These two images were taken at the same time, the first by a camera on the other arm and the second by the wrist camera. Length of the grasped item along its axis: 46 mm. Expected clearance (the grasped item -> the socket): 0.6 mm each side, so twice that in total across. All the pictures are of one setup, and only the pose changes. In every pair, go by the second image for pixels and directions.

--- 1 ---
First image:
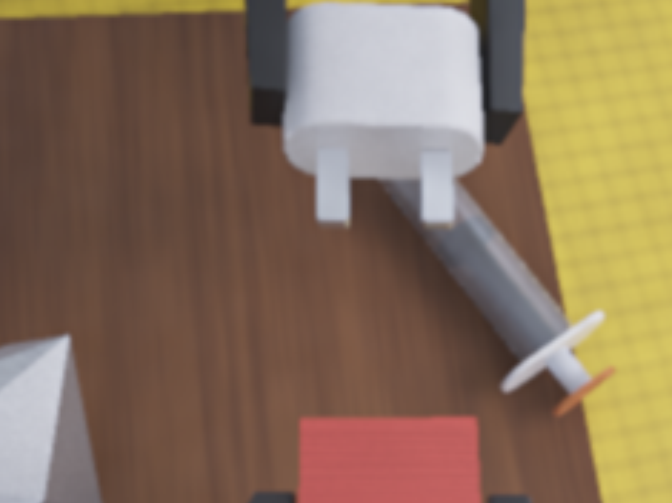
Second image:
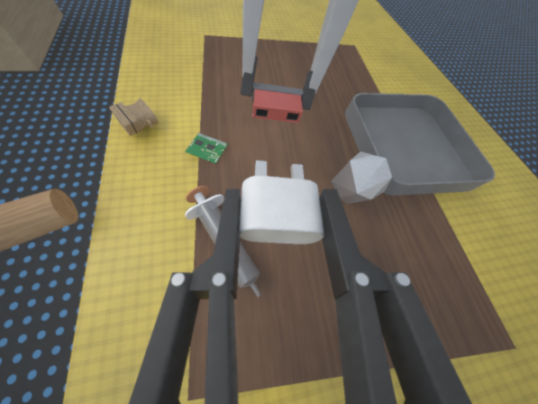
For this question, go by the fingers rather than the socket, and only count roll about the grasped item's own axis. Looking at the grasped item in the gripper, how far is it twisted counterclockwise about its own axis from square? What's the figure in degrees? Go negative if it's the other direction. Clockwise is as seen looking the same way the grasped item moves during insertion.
-7.3
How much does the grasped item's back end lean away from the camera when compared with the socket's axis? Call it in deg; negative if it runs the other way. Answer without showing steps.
0.2
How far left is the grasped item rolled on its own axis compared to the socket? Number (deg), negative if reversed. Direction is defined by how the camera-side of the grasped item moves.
0.0
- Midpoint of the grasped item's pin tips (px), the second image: (278, 164)

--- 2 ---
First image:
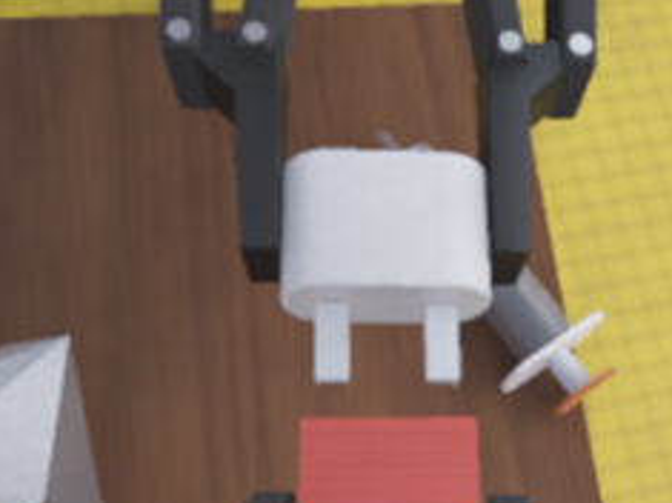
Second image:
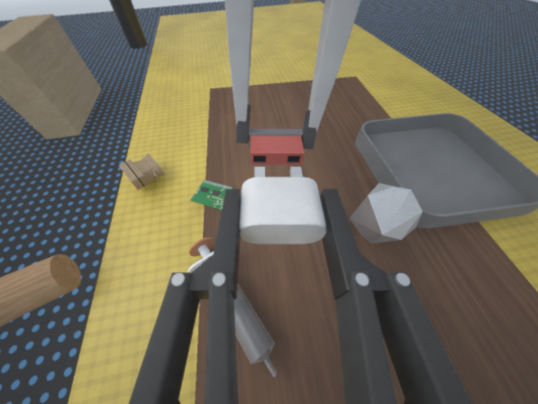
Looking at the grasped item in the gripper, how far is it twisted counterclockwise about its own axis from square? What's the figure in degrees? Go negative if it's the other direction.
0.0
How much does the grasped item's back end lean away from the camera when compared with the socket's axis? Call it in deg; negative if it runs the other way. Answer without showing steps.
0.0
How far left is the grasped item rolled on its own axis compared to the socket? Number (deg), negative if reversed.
0.0
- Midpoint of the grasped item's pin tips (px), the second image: (277, 168)

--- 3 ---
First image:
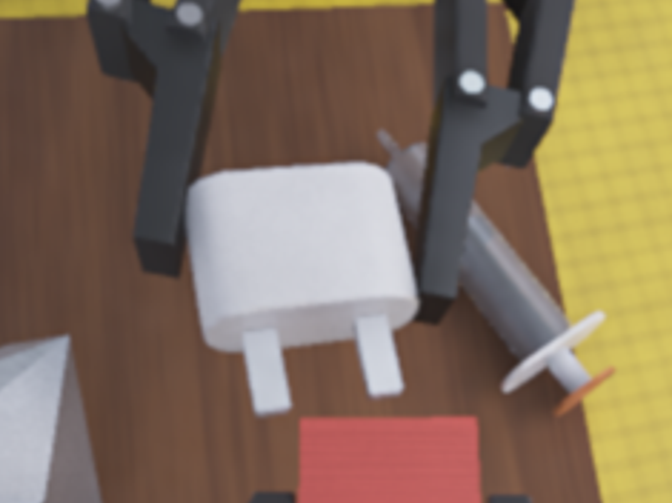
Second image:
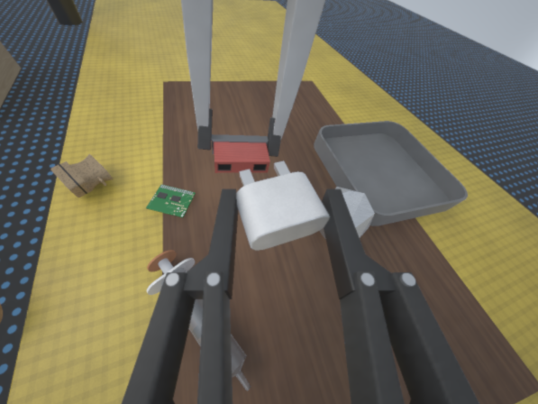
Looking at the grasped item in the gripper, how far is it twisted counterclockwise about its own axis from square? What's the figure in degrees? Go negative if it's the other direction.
-0.6
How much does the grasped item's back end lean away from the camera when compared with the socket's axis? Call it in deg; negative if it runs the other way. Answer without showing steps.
3.2
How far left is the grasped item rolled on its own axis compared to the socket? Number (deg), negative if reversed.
7.7
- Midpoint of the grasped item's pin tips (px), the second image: (261, 167)
